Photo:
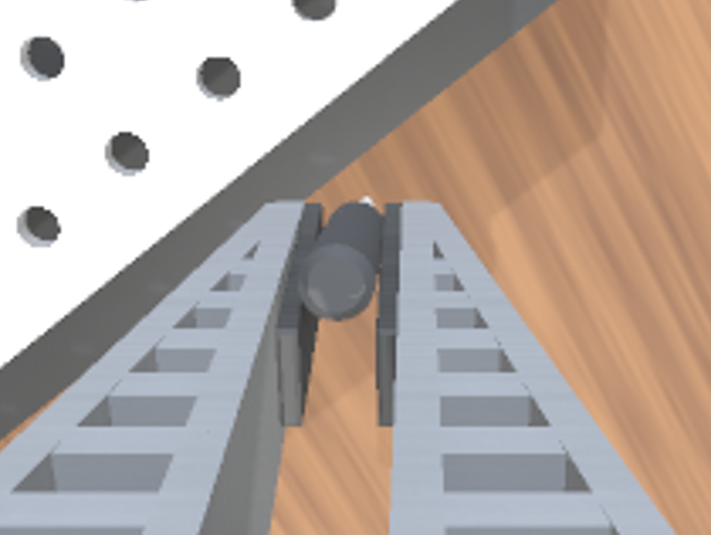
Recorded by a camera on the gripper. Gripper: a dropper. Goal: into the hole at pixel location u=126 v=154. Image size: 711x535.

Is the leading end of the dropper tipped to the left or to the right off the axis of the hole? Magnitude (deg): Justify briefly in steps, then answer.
Leading end at (367, 200)
50 mm back along its center line: (348, 251)
If it were straight, that would be at (349, 310)
The difference has a component of 0.4 px to the left
At about 8.91 px/mm, that's 0.4 / 8.91 = 0.0 mm
Its back end leans asin(0.0 / 50) = 0° that way
So: 0°
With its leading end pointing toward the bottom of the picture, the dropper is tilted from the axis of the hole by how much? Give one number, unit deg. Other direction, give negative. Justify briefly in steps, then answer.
Leading end at (367, 200)
50 mm back along its center line: (348, 251)
If it were straight, that would be at (349, 310)
The difference has a component of 58.2 px toward the top of the picture
At about 8.46 px/mm, that's 58.2 / 8.46 = 6.9 mm
Its back end leans asin(6.9 / 50) = 8° that way, so its leading end points toward the bottom of the picture
So: +8
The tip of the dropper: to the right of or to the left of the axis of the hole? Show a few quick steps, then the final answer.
Leading end at (367, 200), hole at (126, 154)
Gap along the axis ≈ 29.9 mm
Pushed straight in, it lands at (374, 159)
Its miss has a component of 247.5 px to the right
Scale that way ≈ 5.56 px/mm
Offset = 247.5 / 5.56 = 44.5 mm
So: right
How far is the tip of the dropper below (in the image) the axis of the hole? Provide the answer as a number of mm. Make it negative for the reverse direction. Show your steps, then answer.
Leading end at (367, 200), hole at (126, 154)
Gap along the axis ≈ 29.9 mm
Pushed straight in, it lands at (374, 159)
Its miss has a component of 5.2 px toward the bottom of the picture
Scale that way ≈ 5.45 px/mm
Offset = 5.2 / 5.45 = 1.0 mm
So: +1.0
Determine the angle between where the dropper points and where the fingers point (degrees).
16
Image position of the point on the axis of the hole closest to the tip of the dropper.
(79, 194)
